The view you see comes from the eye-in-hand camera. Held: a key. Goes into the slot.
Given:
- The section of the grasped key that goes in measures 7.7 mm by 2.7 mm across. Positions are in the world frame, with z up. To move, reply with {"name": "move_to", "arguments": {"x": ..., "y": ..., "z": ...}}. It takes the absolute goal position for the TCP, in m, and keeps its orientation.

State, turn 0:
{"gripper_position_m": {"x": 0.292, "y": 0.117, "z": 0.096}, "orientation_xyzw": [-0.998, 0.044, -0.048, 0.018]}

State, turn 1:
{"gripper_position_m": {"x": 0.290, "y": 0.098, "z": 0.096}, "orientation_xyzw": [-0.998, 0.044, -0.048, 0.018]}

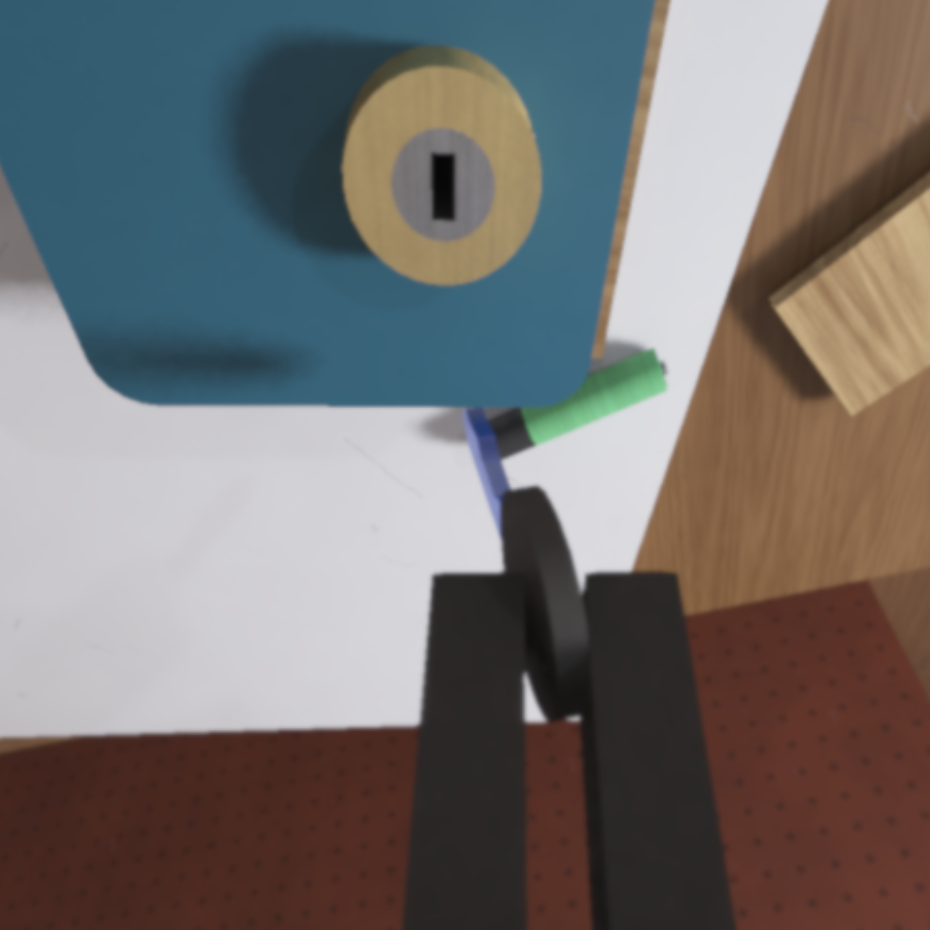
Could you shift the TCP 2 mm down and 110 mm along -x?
{"name": "move_to", "arguments": {"x": 0.180, "y": 0.098, "z": 0.094}}

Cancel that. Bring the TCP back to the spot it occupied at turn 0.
{"name": "move_to", "arguments": {"x": 0.292, "y": 0.117, "z": 0.096}}
